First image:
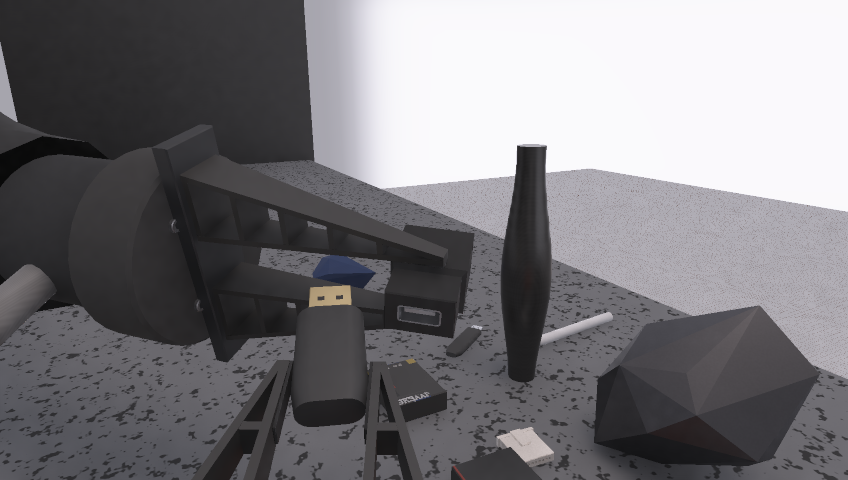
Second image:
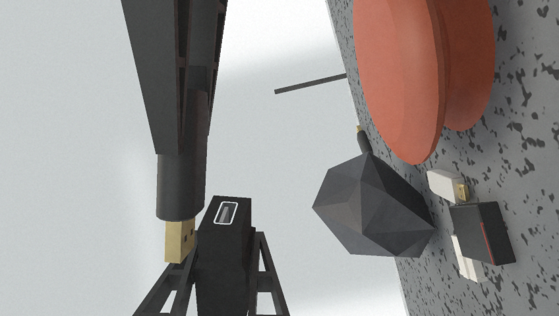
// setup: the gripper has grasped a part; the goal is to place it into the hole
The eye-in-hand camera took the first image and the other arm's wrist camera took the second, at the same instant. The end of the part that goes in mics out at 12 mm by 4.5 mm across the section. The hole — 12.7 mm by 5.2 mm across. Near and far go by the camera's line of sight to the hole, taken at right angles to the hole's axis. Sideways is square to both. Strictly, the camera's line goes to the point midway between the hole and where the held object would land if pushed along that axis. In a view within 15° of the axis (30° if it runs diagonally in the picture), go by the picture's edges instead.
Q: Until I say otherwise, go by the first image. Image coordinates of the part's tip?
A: (330, 291)

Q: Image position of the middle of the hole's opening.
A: (419, 315)

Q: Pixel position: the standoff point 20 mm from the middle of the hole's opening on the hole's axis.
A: (405, 362)

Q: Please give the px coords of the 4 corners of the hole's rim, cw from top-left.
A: (399, 306), (439, 312), (438, 325), (398, 319)

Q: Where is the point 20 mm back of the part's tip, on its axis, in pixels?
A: (330, 337)

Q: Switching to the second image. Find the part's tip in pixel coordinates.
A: (180, 254)

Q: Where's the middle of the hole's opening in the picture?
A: (226, 212)

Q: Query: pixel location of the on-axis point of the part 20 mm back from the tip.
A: (182, 183)

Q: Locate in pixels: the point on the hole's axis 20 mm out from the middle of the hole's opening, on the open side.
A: (224, 161)

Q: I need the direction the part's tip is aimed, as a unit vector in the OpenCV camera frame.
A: [-0.07, 0.99, 0.12]

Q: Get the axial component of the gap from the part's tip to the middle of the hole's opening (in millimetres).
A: 3.6

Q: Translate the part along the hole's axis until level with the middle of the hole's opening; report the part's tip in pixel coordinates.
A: (181, 264)

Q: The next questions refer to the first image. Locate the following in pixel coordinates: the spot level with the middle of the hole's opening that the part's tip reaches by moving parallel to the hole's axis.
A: (334, 284)

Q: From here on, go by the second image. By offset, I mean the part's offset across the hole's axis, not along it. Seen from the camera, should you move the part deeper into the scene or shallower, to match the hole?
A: Deeper

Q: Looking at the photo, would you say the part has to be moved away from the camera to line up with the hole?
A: Yes

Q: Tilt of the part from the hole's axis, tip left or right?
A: left

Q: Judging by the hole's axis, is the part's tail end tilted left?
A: no

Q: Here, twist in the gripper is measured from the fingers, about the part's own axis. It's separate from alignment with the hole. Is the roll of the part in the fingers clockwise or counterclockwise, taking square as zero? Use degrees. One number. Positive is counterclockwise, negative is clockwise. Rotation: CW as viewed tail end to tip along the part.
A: 0

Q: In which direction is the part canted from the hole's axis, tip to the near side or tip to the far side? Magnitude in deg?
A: 18° to the near side

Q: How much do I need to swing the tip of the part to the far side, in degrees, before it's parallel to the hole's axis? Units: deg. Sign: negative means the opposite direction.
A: 18

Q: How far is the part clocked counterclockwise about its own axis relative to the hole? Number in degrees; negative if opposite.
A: 0

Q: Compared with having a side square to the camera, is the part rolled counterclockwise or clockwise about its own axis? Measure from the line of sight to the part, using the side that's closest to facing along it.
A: clockwise
